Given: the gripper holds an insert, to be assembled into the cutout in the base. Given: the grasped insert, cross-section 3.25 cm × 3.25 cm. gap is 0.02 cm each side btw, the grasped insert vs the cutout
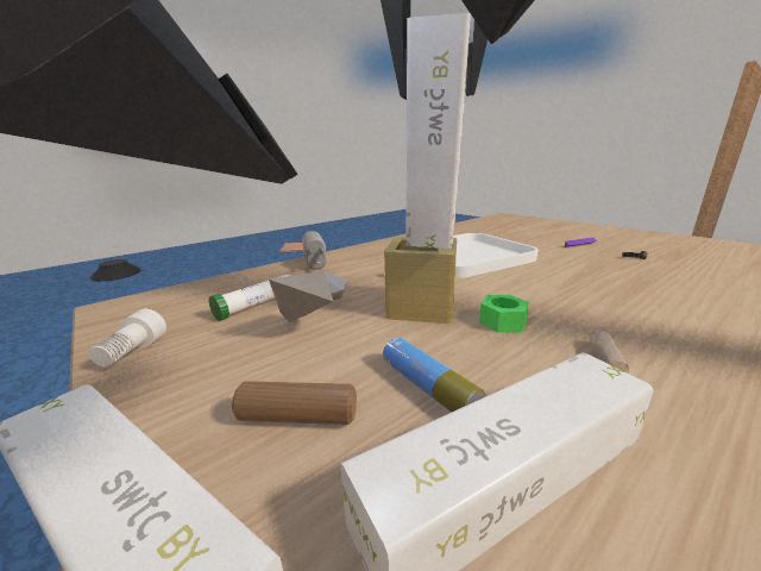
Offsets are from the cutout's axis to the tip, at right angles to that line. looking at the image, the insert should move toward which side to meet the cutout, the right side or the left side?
the left side
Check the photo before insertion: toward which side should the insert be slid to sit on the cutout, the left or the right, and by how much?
The left, 9.2 mm
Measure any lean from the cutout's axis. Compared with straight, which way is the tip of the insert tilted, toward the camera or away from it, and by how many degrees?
Away from the camera, 9°
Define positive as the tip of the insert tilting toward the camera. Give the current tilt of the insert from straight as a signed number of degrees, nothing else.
-9
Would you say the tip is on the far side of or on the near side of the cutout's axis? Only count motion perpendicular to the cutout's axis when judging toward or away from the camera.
Near side
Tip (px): (430, 238)
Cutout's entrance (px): (418, 245)
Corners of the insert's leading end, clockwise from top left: (412, 229), (453, 231), (451, 248), (405, 245)
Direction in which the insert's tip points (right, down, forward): [0.03, 0.86, 0.51]
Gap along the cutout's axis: 9.3 mm
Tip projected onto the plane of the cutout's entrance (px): (430, 250)
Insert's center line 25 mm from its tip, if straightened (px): (431, 204)
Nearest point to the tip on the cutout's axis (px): (418, 233)
